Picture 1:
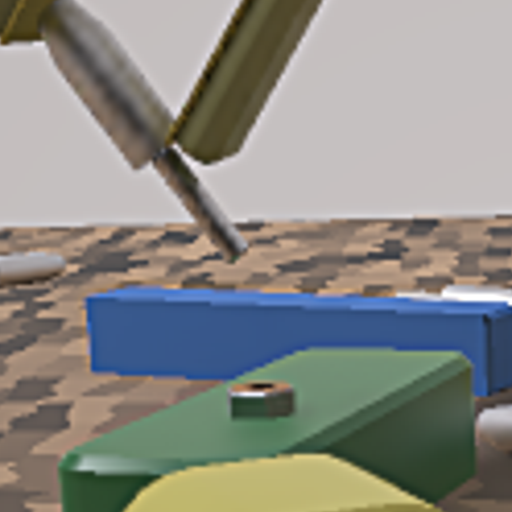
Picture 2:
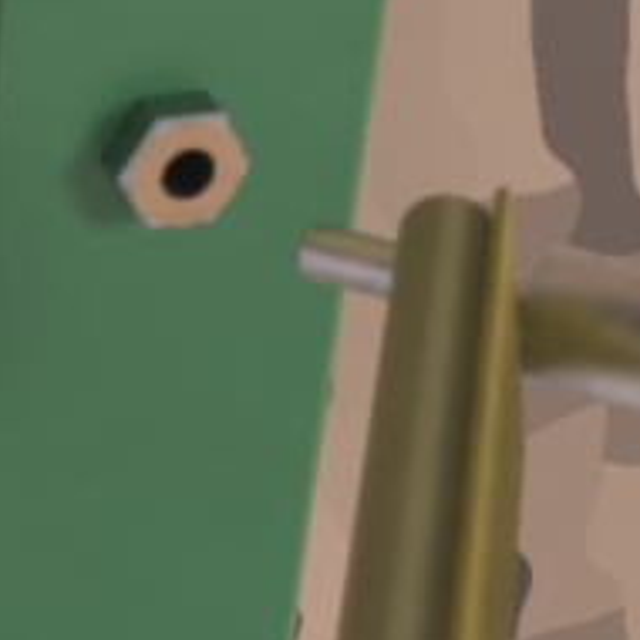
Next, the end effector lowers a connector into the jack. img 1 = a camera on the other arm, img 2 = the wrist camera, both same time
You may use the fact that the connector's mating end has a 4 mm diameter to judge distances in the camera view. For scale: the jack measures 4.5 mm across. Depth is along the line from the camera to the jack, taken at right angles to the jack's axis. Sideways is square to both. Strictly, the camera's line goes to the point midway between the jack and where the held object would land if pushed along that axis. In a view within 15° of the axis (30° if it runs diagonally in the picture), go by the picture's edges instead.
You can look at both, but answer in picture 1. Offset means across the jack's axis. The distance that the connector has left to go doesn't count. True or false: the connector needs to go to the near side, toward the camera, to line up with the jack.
False
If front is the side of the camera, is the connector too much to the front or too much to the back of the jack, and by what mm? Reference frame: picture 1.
Too much to the front, 4.9 mm.
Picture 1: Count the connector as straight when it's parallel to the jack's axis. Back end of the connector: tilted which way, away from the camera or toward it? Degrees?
Away from the camera, 7°
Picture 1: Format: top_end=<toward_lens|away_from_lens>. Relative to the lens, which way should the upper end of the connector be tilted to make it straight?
top_end=toward_lens
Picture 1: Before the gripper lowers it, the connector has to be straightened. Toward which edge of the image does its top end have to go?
Right
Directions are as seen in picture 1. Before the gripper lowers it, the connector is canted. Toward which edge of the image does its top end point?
Left
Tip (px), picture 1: (240, 257)
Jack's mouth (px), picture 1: (260, 387)
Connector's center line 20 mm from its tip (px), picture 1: (152, 141)
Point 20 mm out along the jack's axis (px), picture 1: (250, 251)
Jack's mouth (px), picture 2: (188, 173)
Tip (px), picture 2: (306, 247)
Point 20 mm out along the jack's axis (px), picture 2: (308, 312)
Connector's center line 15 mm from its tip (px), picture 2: (504, 300)
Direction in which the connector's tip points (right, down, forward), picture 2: [-0.92, -0.24, 0.31]
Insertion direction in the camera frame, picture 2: [-0.54, -0.52, 0.66]
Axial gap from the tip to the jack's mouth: 19.6 mm
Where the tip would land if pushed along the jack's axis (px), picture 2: (187, 113)
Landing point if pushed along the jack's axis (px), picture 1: (249, 393)
